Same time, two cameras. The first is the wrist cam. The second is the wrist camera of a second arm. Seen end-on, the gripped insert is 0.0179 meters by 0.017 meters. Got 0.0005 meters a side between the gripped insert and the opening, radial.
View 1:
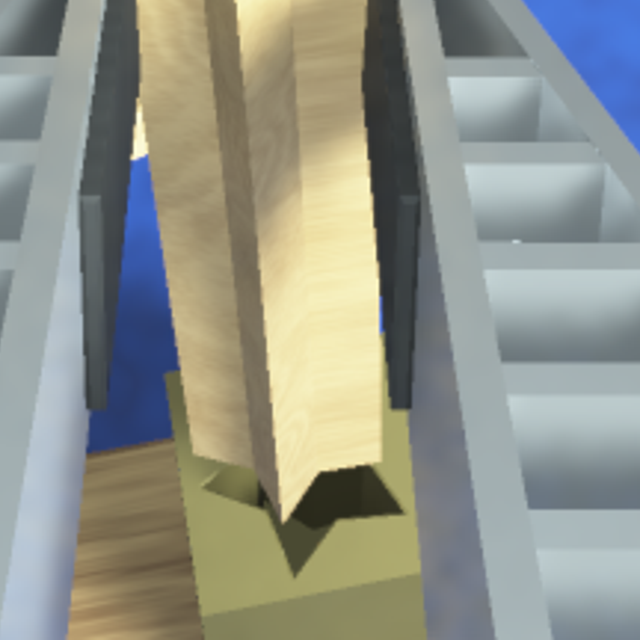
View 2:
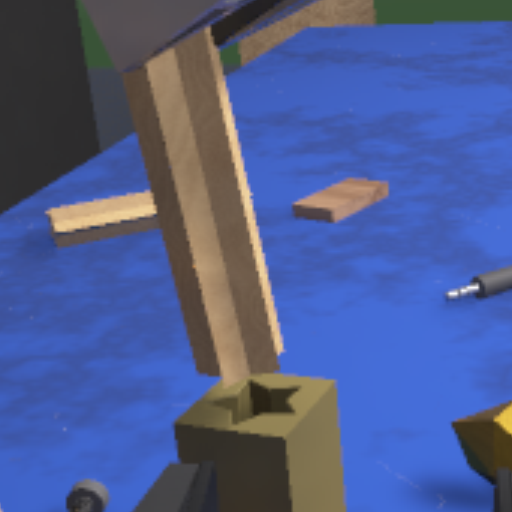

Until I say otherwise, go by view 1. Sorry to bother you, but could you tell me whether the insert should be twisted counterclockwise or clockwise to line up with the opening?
Clockwise

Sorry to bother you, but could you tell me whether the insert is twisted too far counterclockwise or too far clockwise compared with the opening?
Counterclockwise

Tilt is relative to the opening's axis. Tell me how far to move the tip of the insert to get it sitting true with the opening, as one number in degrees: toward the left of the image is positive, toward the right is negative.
1.6°

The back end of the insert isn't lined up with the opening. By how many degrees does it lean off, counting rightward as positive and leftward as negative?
-1.6°

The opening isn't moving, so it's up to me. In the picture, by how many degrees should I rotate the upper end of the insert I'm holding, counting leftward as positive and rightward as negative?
-1.6°

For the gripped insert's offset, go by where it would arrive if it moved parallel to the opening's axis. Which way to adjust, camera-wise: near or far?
Near.

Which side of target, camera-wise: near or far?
Far.

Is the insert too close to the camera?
No.

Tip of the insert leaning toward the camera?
Yes

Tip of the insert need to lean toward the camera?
No

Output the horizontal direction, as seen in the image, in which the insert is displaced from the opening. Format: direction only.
left

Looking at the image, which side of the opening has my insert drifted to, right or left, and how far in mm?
Left, 1.7 mm

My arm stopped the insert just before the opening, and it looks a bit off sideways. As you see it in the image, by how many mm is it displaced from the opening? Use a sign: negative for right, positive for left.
+1.7 mm
